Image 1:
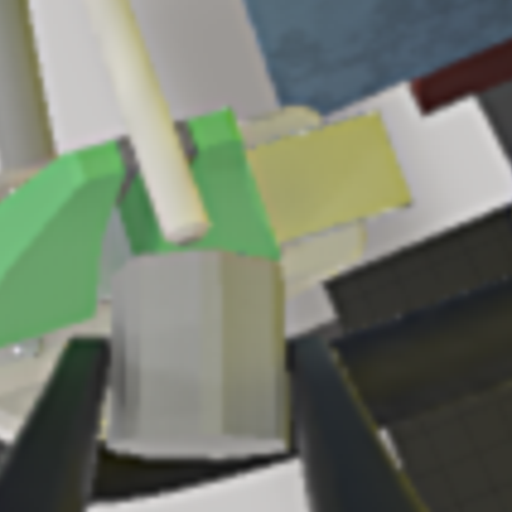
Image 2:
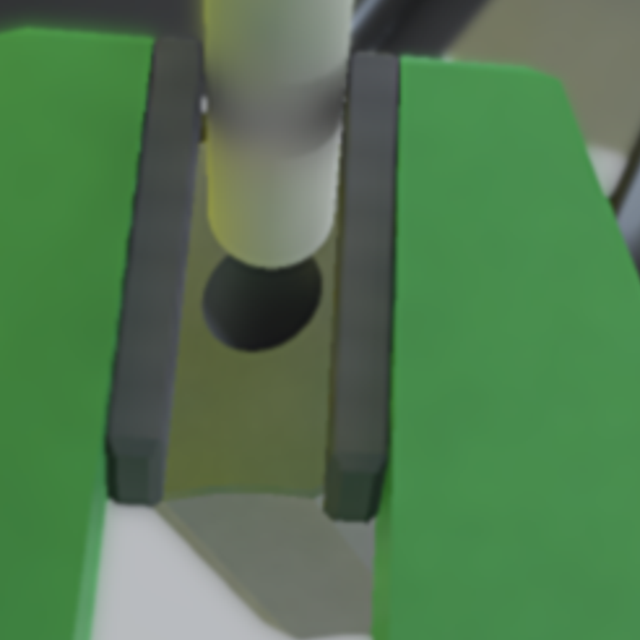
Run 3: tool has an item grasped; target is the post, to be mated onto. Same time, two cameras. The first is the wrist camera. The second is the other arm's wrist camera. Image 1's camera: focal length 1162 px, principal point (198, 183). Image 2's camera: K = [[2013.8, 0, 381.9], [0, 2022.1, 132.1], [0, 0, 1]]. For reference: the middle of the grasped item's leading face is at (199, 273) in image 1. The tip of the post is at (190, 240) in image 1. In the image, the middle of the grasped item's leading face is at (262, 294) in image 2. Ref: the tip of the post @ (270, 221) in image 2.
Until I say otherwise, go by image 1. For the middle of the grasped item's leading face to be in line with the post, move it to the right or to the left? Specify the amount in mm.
right, 0.3 mm
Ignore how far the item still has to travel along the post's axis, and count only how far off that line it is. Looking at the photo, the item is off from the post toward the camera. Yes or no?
No
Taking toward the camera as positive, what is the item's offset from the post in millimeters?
-2.0 mm
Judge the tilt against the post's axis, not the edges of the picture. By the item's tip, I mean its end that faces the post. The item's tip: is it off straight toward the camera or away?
Away, by 2°.
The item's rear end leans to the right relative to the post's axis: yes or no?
no
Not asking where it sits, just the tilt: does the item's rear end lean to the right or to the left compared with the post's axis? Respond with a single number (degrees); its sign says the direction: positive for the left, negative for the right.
+19
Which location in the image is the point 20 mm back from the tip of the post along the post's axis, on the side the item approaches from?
(243, 391)
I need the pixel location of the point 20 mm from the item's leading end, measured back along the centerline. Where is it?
(199, 433)
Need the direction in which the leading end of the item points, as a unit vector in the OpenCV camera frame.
[0.00, -0.94, 0.34]
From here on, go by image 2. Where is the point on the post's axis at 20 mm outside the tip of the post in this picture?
(265, 381)
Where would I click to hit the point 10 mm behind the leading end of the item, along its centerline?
(319, 379)
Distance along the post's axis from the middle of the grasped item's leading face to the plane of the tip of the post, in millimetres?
3.9 mm
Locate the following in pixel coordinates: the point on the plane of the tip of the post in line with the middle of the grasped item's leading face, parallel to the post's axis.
(263, 259)
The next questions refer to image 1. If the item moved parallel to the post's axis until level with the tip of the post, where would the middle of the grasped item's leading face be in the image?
(189, 245)
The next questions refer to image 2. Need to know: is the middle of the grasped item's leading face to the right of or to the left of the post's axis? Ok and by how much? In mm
left, 0.3 mm
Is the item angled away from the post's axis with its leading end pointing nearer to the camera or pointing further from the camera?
further
